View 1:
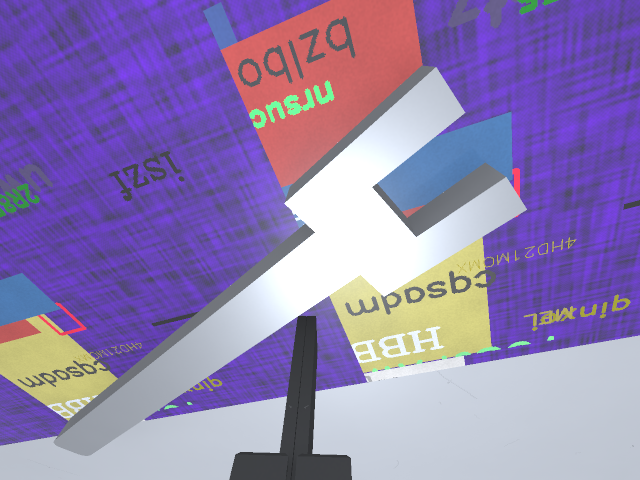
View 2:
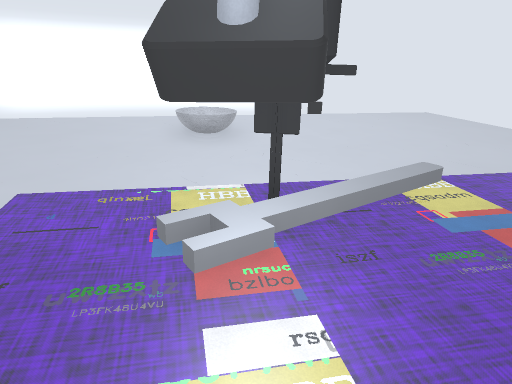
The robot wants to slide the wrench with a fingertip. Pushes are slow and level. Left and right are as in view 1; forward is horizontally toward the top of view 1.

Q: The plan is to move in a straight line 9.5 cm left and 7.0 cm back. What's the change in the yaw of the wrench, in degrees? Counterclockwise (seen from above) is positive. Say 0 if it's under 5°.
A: 0

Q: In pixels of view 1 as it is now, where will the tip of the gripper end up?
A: (138, 415)
